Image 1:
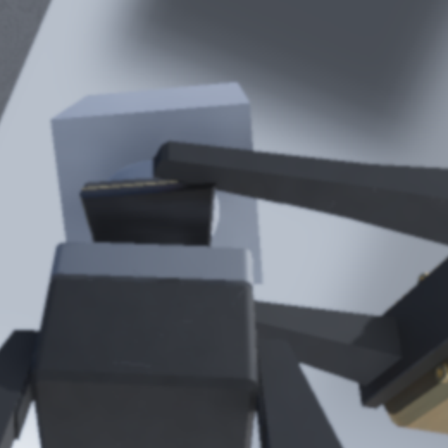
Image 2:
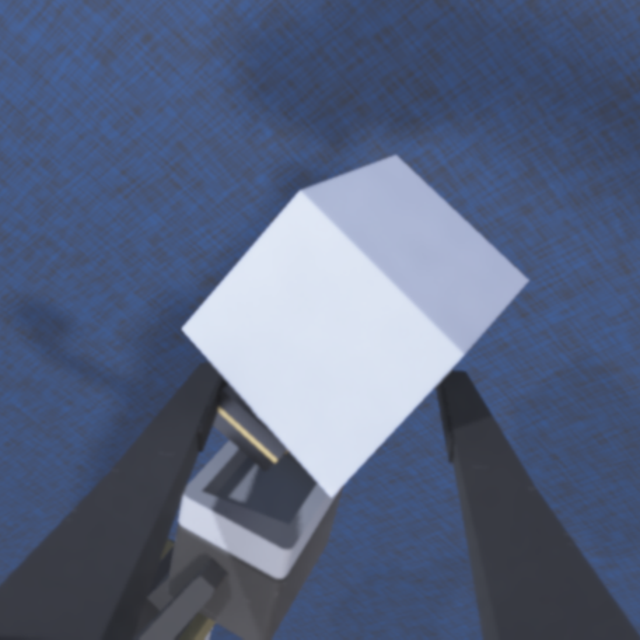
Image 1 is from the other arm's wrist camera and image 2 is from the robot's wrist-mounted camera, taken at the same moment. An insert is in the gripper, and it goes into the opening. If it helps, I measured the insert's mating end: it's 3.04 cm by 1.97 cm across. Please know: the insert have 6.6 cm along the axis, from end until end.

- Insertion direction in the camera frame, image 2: [-0.20, 0.90, 0.39]
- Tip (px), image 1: (150, 233)
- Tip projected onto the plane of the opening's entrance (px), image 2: (255, 458)

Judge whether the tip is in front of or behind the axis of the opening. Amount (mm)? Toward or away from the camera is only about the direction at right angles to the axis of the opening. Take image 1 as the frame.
In front, 6 mm

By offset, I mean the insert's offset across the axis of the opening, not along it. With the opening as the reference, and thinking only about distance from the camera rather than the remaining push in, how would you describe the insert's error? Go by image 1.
Closer to the camera than the target

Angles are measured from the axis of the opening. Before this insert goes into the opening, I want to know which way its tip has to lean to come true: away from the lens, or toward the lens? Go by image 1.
Away from the lens
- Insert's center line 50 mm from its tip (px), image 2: (379, 290)
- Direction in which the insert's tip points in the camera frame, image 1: [-0.09, 0.25, -0.96]

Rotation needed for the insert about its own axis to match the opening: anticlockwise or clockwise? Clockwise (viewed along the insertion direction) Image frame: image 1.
Anticlockwise

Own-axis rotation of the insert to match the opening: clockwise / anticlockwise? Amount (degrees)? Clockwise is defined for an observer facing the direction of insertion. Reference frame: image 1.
Anticlockwise, 7°
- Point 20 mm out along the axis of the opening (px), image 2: (288, 407)
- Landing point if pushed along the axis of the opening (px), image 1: (147, 275)

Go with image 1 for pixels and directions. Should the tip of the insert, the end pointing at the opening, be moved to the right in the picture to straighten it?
Yes

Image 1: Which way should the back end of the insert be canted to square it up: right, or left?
It should be canted left.
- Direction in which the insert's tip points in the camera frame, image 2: [-0.52, 0.69, 0.50]
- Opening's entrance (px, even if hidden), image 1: (153, 294)
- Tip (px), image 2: (264, 418)
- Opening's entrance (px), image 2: (273, 470)
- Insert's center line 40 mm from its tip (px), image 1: (162, 183)
